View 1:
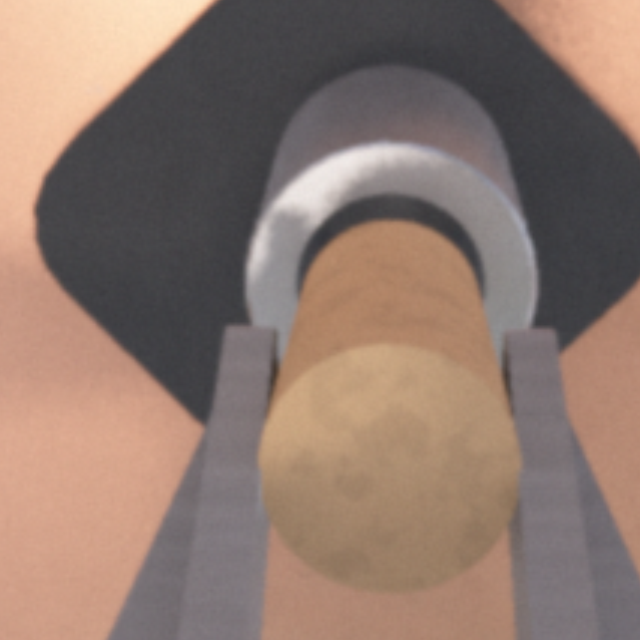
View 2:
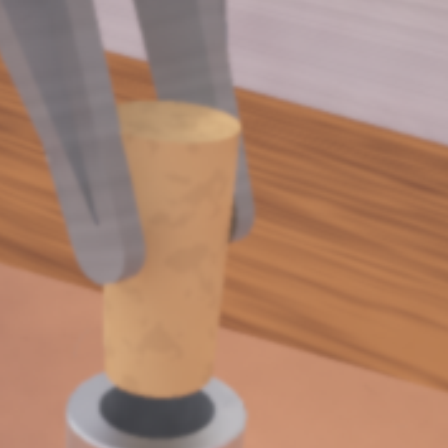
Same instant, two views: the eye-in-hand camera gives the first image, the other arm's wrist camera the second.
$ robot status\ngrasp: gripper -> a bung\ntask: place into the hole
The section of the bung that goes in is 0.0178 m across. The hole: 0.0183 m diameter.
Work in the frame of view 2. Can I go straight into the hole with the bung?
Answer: Yes. It's lined up and straight, so slide it straight in.
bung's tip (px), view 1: [390, 306]
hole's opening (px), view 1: [390, 285]
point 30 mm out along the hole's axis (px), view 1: [389, 394]
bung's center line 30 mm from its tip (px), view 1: [389, 425]
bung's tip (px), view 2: [159, 369]
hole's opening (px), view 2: [157, 407]
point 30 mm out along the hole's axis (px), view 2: [166, 227]
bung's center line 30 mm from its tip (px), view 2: [168, 182]
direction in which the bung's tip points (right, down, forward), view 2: [-0.11, 0.86, 0.49]
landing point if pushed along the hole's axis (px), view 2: [157, 407]
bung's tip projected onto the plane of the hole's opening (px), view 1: [390, 285]
